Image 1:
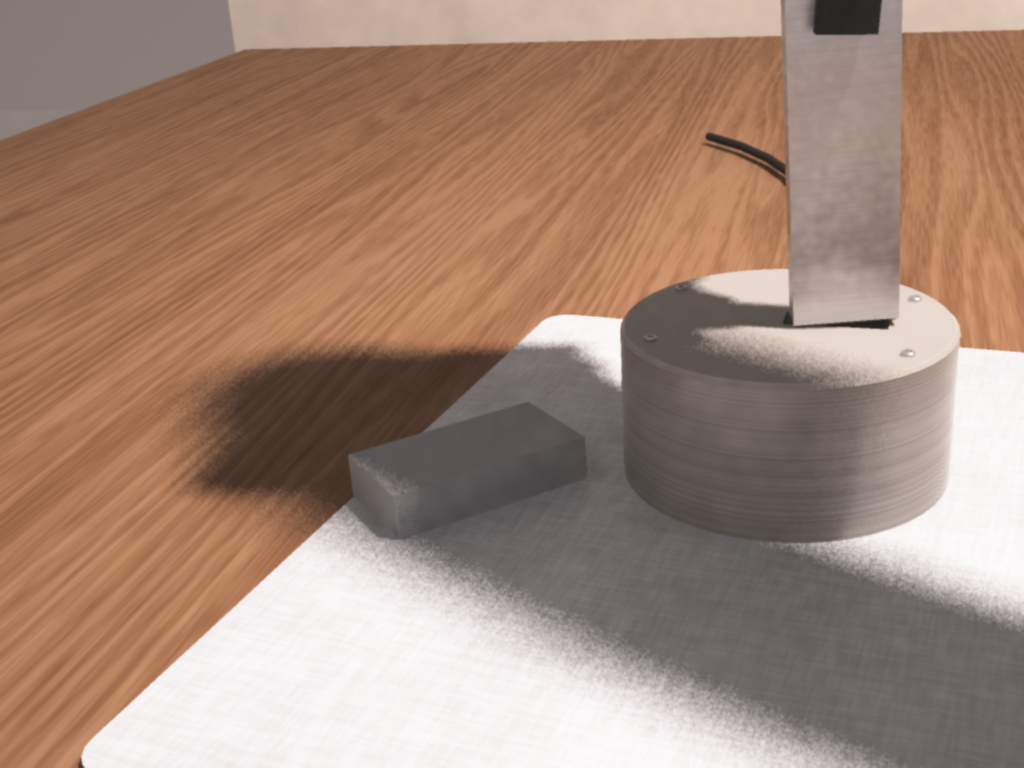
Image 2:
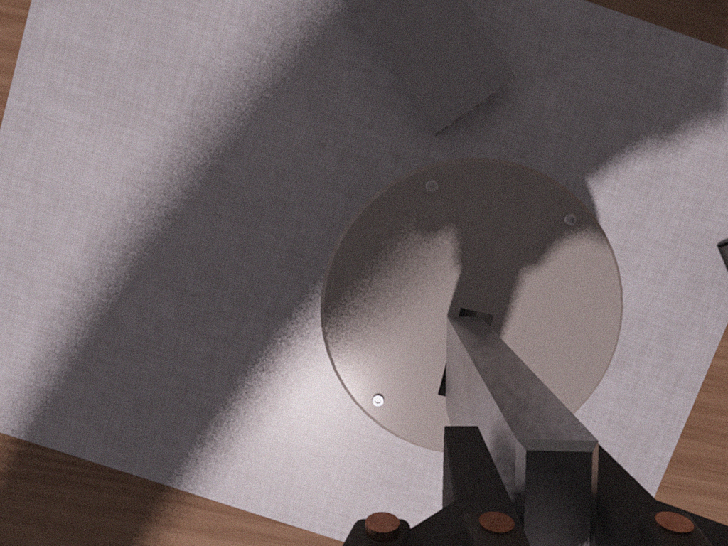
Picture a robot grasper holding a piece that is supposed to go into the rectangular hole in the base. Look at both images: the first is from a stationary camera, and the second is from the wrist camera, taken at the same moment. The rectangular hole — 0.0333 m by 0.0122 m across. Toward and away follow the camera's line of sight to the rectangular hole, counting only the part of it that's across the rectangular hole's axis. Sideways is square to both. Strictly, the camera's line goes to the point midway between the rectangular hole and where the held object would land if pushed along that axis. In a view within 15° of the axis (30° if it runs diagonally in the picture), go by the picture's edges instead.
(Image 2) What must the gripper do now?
Swing the piece's rear end 4 degrees away from the viewer, pivoting on its tip. Roll it 13 degrees clockwise, as seen from its rear end. Shift the piece 1.9 mm to the right and 1.2 mm toward the viewer. Then push it straight in.

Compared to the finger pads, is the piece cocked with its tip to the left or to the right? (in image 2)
right
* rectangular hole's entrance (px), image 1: [836, 320]
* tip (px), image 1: [843, 318]
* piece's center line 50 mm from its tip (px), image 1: [841, 168]
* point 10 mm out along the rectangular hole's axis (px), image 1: [837, 291]
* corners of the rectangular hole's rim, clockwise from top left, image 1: [786, 311], [890, 316], [888, 329], [782, 324]
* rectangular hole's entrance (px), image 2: [465, 355]
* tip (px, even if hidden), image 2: [462, 361]
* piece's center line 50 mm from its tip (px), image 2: [483, 403]
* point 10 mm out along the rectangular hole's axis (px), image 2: [469, 363]
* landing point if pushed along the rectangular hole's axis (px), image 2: [462, 360]
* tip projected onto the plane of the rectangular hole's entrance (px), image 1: [843, 321]

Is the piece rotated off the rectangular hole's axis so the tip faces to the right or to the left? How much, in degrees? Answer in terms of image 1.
right, 2 degrees

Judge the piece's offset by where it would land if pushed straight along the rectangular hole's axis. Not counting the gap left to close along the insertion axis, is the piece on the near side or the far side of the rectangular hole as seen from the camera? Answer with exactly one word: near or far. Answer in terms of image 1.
near
